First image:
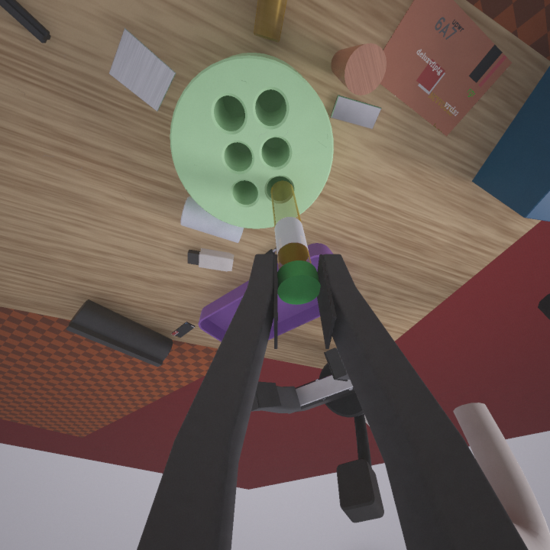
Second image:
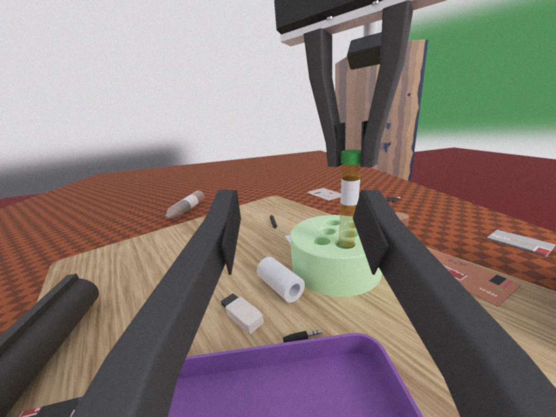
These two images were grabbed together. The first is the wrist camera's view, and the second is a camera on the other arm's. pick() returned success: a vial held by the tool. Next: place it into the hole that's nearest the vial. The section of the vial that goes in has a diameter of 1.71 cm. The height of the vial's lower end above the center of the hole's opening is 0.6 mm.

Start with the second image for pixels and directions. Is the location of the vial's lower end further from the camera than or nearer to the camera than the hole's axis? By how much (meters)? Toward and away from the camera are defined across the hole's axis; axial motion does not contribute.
0.0013 m nearer
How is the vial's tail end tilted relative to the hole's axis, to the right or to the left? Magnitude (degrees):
2° right
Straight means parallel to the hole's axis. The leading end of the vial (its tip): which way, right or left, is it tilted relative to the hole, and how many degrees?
Left, 2°
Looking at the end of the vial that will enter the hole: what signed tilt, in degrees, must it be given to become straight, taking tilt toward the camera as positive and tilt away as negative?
3°
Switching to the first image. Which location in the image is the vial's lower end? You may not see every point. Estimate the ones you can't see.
(282, 191)
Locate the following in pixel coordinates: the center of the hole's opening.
(279, 189)
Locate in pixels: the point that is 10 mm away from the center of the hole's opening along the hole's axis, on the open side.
(279, 195)
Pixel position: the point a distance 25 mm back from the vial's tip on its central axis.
(285, 208)
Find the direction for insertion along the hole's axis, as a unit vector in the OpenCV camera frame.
[-0.02, -0.67, 0.74]
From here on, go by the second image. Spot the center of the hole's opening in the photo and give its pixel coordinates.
(345, 243)
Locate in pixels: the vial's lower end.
(346, 243)
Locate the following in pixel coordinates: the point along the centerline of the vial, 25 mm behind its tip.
(347, 223)
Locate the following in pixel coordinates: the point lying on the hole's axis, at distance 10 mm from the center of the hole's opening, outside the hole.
(345, 235)
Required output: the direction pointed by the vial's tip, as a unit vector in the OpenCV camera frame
[0.07, 0.91, 0.41]
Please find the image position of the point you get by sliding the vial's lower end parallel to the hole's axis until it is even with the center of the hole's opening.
(346, 244)
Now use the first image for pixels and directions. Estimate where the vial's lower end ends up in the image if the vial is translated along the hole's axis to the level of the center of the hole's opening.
(282, 190)
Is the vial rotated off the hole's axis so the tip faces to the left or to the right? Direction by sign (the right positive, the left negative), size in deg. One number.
-2
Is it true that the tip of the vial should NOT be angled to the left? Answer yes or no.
yes
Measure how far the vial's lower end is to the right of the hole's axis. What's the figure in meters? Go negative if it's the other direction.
0.0019
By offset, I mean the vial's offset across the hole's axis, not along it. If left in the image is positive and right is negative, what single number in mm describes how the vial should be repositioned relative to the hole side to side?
+1.9 mm
